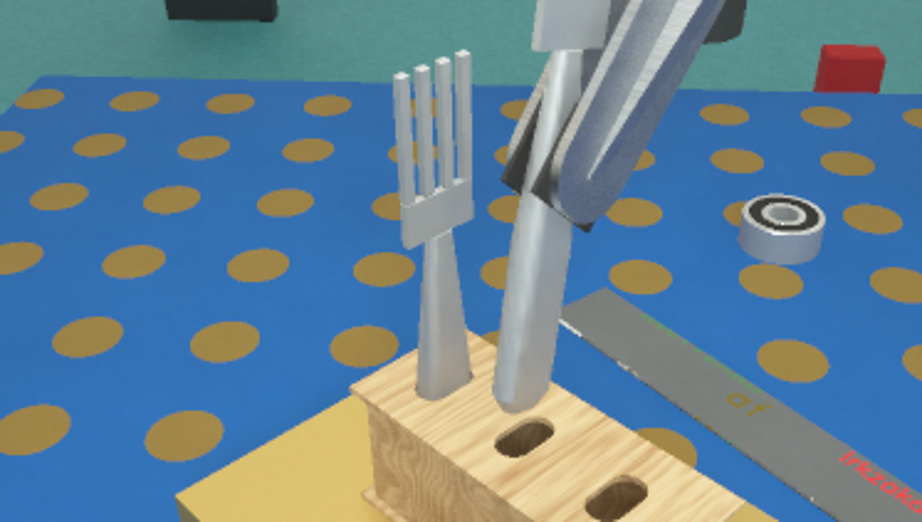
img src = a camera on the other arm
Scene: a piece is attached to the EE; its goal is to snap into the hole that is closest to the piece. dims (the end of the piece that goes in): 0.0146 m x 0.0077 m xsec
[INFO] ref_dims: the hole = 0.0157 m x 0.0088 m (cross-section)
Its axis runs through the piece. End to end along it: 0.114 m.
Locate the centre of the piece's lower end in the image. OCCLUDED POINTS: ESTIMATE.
(518, 406)
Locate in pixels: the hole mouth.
(524, 436)
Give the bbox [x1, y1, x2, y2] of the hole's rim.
[494, 416, 554, 457]
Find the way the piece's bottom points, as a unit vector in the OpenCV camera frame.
[-0.11, 0.91, 0.41]
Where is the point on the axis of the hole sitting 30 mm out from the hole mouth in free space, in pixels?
(527, 327)
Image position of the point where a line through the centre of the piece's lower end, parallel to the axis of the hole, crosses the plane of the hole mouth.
(517, 440)
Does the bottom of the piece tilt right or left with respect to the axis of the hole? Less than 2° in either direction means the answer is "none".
left
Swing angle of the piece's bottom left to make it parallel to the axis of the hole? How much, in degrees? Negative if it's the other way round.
-6
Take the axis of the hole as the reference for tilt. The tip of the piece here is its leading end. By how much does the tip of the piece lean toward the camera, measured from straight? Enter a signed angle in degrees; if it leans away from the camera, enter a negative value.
12°
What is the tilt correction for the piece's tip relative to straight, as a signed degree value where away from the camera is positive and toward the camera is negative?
+12°
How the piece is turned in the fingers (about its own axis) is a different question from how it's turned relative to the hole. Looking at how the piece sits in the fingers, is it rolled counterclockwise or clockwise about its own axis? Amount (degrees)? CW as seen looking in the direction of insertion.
0°
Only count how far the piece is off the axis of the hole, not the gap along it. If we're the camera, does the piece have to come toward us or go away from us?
away from us
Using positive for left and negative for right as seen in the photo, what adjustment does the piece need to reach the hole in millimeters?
-1 mm
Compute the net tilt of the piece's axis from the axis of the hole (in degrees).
14°
